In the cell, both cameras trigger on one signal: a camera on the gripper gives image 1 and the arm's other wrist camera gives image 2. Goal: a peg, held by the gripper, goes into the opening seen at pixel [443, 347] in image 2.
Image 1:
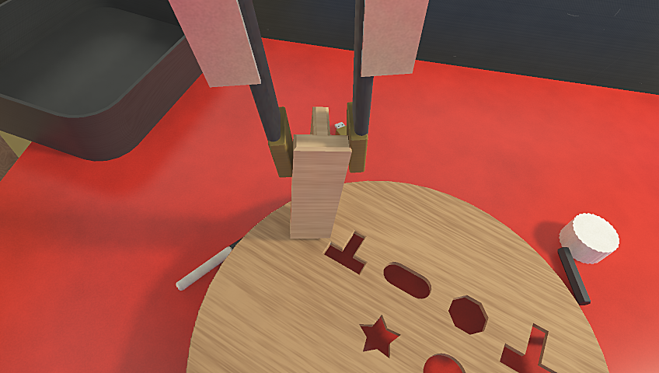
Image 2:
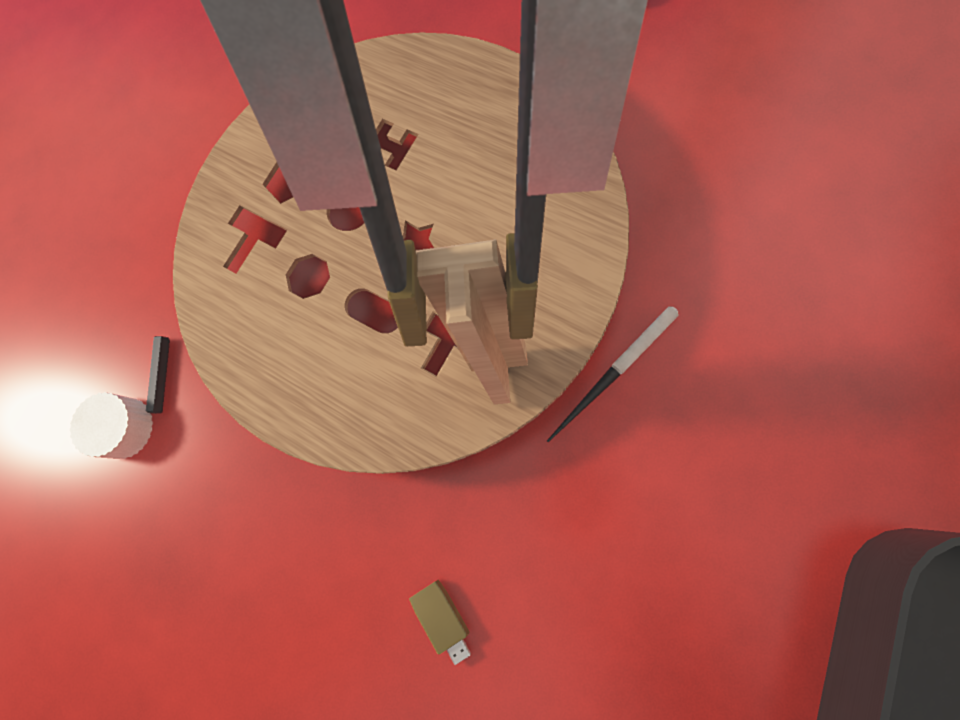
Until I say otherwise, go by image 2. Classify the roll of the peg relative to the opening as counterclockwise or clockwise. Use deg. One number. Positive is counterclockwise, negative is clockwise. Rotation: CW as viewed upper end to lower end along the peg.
34
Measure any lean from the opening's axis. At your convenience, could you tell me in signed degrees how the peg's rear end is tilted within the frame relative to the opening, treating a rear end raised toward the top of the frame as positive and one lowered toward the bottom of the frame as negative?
+6°
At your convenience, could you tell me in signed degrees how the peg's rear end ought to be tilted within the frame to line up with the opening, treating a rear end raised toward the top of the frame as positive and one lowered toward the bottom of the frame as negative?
-6°
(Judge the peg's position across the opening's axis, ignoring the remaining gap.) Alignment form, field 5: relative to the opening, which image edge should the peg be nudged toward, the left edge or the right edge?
Left edge
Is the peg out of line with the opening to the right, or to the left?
right
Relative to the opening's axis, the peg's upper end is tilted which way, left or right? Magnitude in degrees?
Left, 1°
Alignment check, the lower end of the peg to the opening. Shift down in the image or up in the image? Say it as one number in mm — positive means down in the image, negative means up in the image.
-14.2
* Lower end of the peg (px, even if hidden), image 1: [309, 221]
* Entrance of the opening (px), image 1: [350, 248]
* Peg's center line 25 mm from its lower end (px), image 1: [312, 201]
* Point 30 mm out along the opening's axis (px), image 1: [358, 220]
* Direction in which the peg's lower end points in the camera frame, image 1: [-0.10, 0.51, 0.85]
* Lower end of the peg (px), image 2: [500, 377]
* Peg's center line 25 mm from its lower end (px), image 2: [491, 357]
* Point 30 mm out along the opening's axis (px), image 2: [425, 328]
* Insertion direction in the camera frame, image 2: [0.16, 0.22, 0.96]
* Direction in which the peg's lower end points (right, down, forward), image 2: [0.17, 0.32, 0.93]
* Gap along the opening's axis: 4.0 mm
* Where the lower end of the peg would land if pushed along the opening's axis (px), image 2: [501, 379]
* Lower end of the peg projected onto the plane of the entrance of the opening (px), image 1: [309, 224]
